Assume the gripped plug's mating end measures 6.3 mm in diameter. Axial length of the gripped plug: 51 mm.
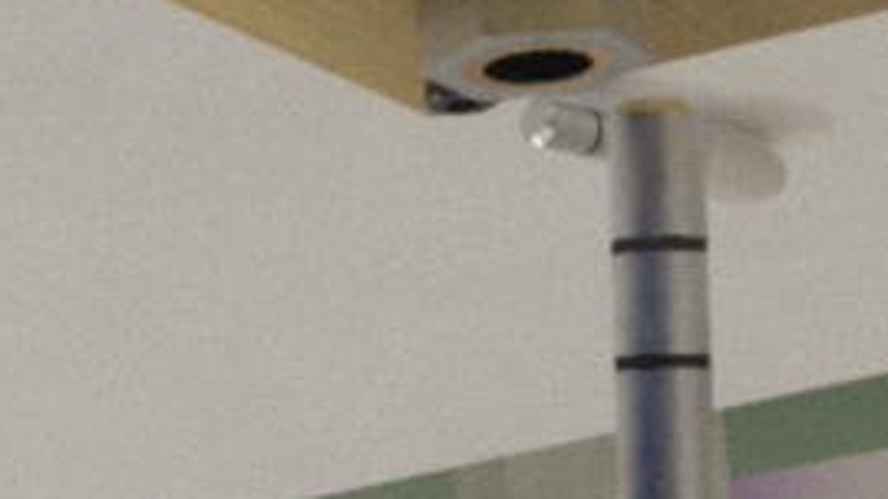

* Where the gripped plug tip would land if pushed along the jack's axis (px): [654, 96]
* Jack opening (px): [538, 66]
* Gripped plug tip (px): [654, 102]

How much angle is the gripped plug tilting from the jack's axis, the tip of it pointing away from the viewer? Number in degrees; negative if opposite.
-8

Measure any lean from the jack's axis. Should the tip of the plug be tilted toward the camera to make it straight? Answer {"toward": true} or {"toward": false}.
{"toward": false}
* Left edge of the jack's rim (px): [481, 72]

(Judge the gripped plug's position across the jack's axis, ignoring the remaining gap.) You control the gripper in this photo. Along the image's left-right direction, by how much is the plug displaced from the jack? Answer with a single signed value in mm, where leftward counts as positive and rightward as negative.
-7.1 mm

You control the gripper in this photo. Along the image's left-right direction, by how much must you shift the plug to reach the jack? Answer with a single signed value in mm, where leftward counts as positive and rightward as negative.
+7.1 mm
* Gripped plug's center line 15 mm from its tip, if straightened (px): [677, 327]
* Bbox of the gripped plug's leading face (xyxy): [620, 97, 688, 107]

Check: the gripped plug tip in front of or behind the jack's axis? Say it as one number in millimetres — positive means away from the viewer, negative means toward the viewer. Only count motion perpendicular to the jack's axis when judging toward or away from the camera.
8.4

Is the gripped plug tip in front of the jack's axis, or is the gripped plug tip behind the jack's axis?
Behind
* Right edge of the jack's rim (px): [594, 61]
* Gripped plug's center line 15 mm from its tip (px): [661, 332]
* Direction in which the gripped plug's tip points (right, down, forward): [-0.03, -1.00, 0.05]
